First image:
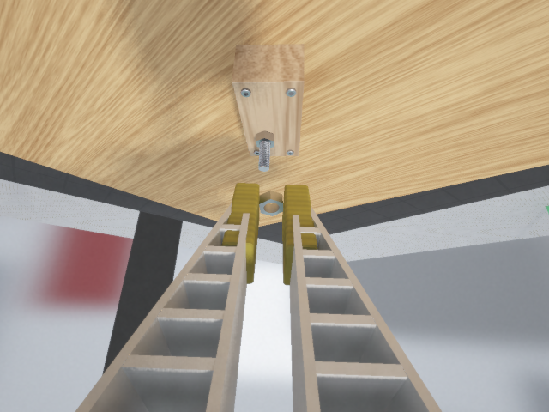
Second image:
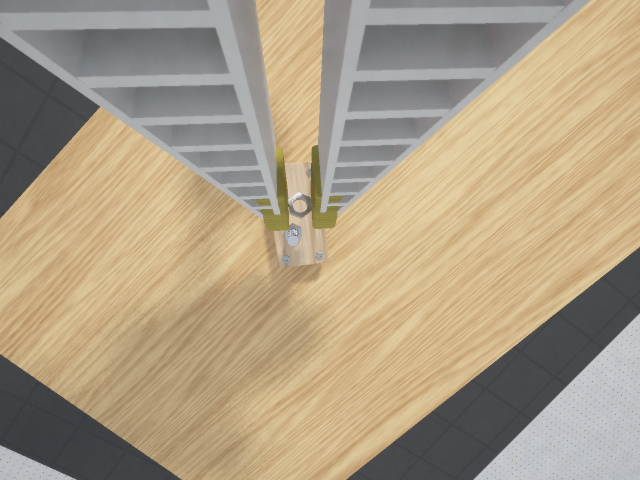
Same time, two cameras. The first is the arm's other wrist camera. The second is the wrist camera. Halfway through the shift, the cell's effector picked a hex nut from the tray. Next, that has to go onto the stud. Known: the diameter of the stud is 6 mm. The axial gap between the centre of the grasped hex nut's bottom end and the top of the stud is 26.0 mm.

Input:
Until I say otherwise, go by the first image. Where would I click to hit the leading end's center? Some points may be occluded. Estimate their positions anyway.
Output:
[271, 198]
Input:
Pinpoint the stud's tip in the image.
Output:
[263, 169]
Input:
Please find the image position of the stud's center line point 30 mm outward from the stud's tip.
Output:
[260, 223]
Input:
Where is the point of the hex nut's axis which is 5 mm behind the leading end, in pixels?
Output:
[271, 207]
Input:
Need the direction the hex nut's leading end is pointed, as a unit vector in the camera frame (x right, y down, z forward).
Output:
[-0.03, -0.75, 0.67]
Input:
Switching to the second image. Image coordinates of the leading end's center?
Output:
[299, 207]
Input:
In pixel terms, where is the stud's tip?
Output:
[292, 241]
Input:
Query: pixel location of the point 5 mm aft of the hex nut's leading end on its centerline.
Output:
[300, 204]
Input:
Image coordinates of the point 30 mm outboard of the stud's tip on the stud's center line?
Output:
[291, 259]
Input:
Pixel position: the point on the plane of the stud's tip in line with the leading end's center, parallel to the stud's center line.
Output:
[299, 198]
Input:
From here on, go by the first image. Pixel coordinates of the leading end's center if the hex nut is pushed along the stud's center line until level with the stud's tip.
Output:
[273, 146]
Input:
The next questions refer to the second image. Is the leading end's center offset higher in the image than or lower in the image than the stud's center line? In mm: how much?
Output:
23 mm higher
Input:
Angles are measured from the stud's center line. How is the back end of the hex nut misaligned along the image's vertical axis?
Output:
Tilted up
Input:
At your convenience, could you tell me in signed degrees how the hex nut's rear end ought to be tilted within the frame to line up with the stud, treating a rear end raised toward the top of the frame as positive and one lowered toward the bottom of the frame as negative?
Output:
-19.8°
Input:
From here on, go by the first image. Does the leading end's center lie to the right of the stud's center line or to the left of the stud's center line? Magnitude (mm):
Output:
4 mm right
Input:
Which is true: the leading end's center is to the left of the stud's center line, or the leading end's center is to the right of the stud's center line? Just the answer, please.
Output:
Right
